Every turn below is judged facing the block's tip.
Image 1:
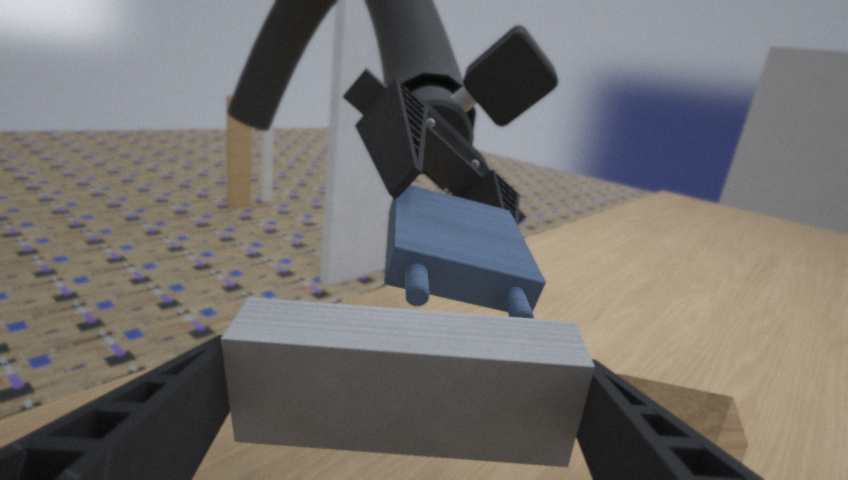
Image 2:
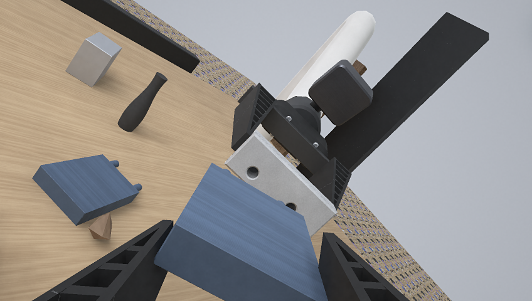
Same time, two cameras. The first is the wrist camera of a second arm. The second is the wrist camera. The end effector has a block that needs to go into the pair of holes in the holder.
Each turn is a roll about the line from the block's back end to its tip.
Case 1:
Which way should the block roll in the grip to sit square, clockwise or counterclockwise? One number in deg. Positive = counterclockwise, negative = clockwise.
-27
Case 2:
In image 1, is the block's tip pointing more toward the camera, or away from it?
Toward
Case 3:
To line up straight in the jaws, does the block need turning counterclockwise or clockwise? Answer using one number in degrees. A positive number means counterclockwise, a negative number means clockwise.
-27
